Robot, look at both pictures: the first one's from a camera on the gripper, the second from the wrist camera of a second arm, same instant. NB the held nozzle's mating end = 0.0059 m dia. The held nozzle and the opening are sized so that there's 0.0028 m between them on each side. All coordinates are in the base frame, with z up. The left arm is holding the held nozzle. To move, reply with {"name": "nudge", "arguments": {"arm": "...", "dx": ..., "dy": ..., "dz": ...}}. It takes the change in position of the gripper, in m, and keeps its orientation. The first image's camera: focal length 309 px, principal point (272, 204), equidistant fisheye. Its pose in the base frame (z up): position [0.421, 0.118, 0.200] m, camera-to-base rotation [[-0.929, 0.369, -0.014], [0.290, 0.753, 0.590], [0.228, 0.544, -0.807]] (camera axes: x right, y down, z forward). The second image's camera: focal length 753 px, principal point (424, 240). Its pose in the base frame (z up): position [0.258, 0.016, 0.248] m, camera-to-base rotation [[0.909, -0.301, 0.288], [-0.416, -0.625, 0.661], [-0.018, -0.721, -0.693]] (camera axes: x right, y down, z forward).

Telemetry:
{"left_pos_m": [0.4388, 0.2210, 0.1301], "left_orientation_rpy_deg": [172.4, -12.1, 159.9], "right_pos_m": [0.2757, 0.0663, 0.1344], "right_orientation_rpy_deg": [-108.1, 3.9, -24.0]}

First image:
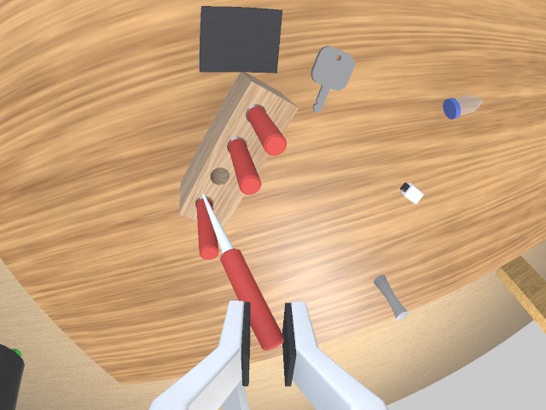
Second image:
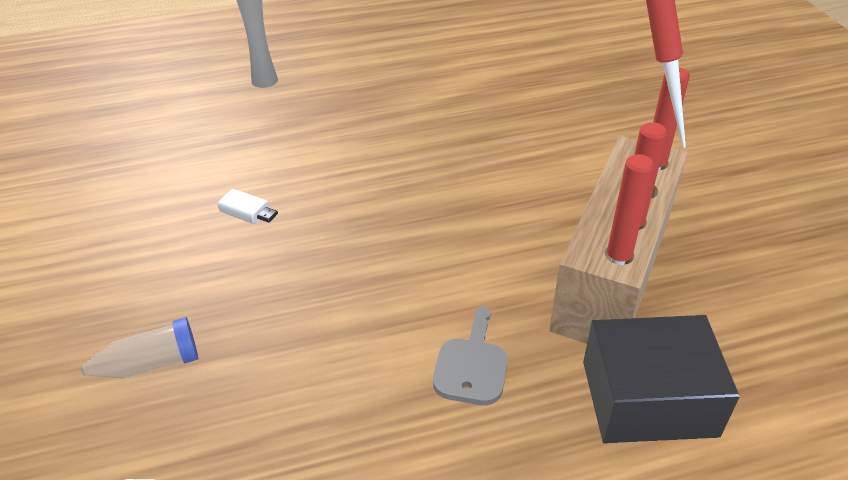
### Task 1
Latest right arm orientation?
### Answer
[-108.1, 3.9, -24.0]
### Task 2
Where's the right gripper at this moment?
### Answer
[0.2757, 0.0663, 0.1344]
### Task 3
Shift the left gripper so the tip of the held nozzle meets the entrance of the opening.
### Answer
{"name": "nudge", "arguments": {"arm": "left", "dx": -0.0087, "dy": 0.0068, "dz": -0.0243}}
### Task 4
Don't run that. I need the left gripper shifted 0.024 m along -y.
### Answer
{"name": "nudge", "arguments": {"arm": "left", "dx": 0.0000, "dy": -0.0240, "dz": 0.0000}}
